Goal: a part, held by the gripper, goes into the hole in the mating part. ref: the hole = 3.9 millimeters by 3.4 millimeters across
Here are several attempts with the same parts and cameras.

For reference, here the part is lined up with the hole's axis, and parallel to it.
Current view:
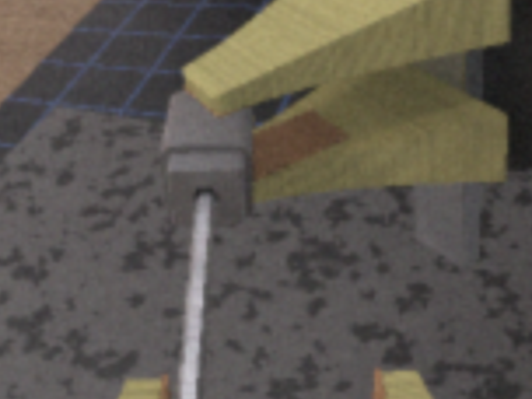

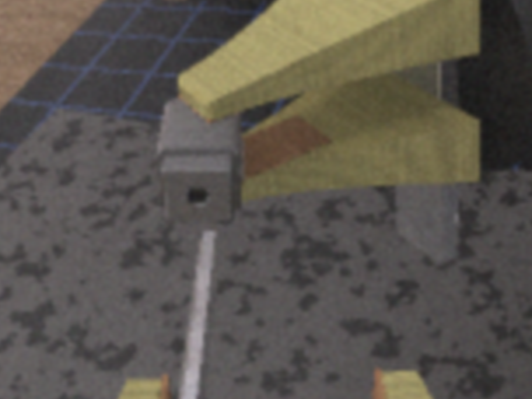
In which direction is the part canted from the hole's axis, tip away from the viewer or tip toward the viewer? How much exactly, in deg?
9° away
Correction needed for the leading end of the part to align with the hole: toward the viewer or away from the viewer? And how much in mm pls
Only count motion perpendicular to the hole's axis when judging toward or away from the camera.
0.4 mm away
